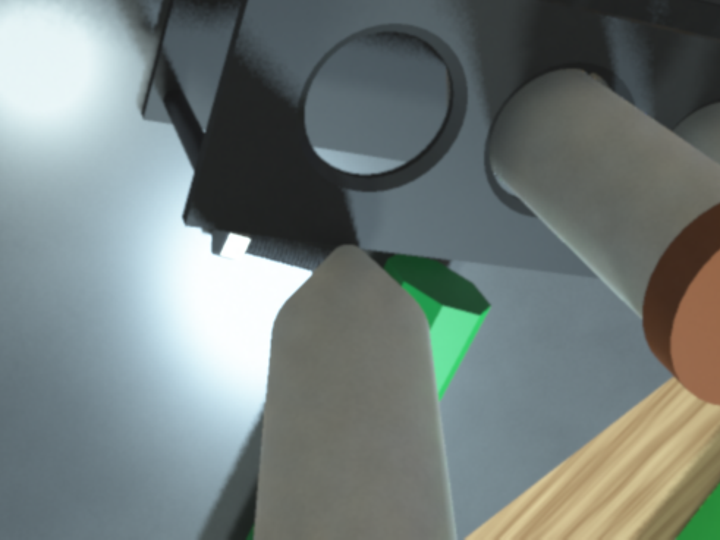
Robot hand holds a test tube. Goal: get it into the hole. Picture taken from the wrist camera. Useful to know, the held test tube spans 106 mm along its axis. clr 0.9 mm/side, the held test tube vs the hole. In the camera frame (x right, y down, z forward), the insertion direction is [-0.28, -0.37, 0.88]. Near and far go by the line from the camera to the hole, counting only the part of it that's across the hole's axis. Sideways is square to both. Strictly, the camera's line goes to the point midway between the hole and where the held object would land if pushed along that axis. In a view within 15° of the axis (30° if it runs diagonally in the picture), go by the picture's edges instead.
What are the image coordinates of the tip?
(348, 259)

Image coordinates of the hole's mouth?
(384, 110)

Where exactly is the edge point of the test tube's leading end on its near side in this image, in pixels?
(339, 247)

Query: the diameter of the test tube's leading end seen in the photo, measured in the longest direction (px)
36 px

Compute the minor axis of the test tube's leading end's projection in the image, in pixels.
30 px

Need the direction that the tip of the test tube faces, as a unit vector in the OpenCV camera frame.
[0.02, -0.42, 0.91]

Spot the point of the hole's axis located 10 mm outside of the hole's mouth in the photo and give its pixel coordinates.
(404, 133)

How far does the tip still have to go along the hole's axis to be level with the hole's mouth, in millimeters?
1.1 mm

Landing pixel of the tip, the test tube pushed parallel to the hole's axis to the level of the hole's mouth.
(346, 256)

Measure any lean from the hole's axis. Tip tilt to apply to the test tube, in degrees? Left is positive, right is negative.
+16°

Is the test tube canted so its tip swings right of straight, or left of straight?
Right

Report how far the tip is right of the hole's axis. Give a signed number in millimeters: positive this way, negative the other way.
-21.2

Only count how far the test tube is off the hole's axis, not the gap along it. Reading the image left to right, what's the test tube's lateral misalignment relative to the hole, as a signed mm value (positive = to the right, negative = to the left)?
-21.2 mm

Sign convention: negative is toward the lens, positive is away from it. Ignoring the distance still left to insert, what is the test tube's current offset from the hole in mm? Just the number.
20.1
